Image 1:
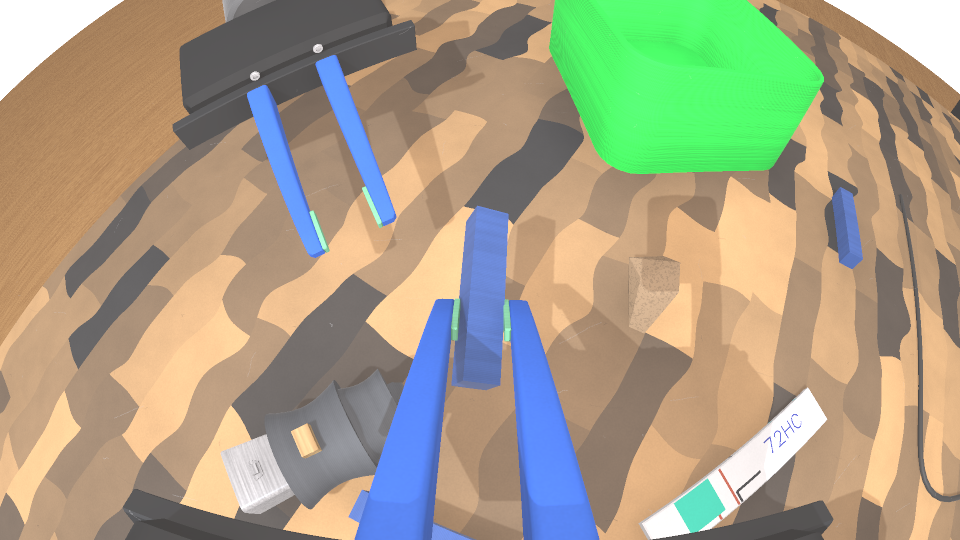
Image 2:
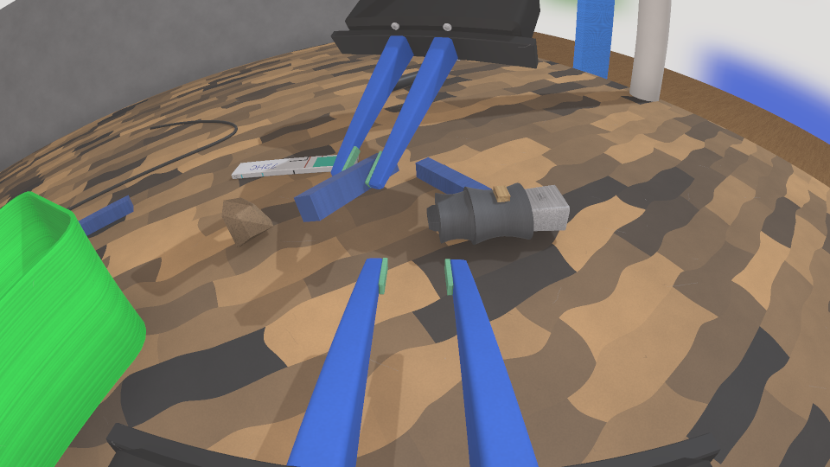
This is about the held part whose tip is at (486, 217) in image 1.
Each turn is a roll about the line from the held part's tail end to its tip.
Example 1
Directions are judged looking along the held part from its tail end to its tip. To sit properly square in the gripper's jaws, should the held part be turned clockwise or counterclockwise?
counterclockwise
